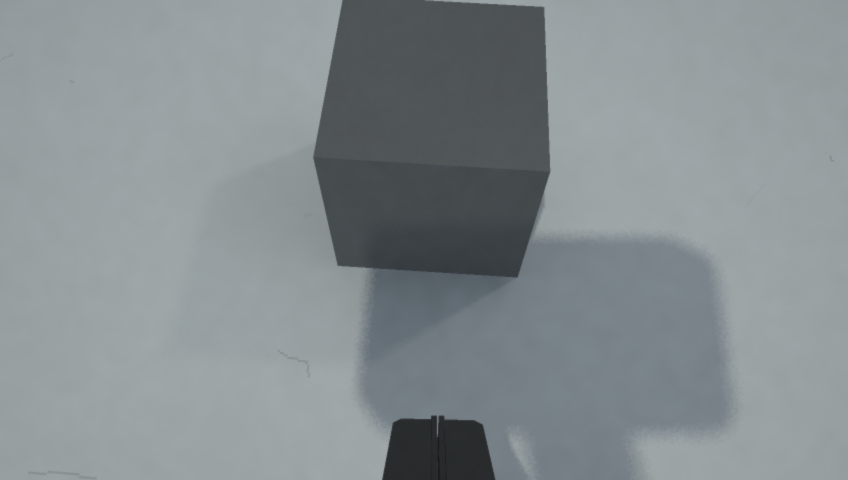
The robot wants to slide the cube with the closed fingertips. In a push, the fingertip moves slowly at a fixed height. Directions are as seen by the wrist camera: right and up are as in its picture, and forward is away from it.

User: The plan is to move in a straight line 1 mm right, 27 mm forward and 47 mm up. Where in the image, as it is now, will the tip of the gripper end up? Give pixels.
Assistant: (436, 118)

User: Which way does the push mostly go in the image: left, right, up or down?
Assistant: up

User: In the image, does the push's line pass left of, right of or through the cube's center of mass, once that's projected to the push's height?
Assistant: Through it

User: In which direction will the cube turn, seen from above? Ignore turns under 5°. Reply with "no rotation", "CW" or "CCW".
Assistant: no rotation

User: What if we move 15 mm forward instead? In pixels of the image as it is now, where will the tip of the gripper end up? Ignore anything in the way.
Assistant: (435, 407)

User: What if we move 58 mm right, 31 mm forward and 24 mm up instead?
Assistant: (755, 248)
